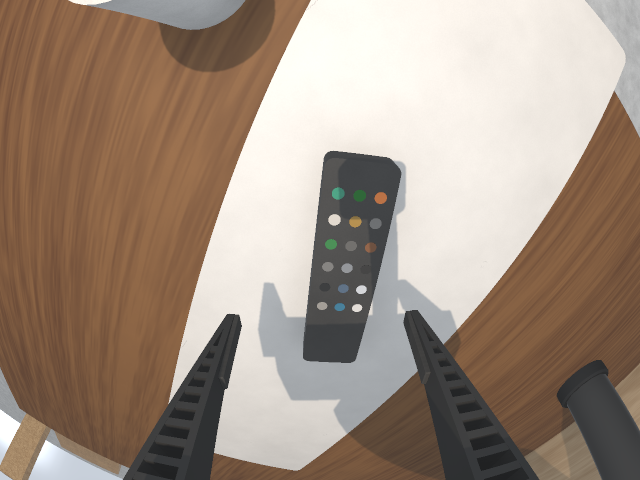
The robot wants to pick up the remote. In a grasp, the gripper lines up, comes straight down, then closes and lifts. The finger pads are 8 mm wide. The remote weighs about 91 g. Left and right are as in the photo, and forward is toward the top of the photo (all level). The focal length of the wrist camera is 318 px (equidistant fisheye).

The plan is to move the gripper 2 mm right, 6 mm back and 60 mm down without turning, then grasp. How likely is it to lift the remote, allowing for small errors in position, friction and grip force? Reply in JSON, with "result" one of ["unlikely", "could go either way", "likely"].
{"result": "likely"}

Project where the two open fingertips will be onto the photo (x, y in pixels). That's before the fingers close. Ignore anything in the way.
(261, 263) and (384, 261)

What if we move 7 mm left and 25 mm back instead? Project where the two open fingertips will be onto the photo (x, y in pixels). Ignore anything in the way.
(235, 352) and (383, 350)

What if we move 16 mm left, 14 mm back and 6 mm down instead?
(219, 330) and (369, 329)
